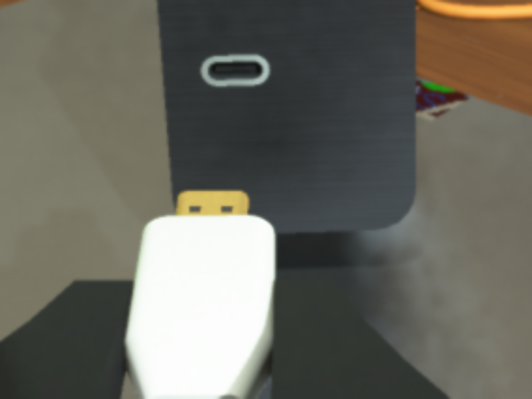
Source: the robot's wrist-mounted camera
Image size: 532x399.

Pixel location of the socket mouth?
(235, 70)

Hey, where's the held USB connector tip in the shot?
(213, 197)

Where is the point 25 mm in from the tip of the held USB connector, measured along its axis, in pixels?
(197, 380)

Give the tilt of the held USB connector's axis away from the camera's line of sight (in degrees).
42°

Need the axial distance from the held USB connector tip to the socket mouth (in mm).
43.0 mm

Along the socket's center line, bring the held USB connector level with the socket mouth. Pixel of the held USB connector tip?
(234, 54)

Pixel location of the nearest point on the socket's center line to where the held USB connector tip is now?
(214, 218)

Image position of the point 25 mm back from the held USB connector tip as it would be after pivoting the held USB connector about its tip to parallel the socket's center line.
(191, 342)

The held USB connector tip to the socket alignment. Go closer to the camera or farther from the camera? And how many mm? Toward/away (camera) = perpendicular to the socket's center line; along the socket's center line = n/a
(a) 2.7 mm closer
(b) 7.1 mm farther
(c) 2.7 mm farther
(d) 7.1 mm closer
c

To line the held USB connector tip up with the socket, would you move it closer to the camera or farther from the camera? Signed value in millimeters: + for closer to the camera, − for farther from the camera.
-2.7

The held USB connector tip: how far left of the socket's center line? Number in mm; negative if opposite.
+0.6

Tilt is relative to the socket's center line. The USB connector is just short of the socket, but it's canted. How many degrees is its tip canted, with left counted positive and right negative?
+2°

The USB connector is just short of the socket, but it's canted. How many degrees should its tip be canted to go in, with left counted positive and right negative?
-2°

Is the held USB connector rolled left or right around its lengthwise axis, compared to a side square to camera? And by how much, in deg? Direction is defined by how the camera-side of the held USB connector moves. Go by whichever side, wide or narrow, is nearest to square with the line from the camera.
Left, 6°

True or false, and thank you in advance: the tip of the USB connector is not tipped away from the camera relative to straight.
True

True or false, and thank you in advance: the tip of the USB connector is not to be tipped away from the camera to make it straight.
False
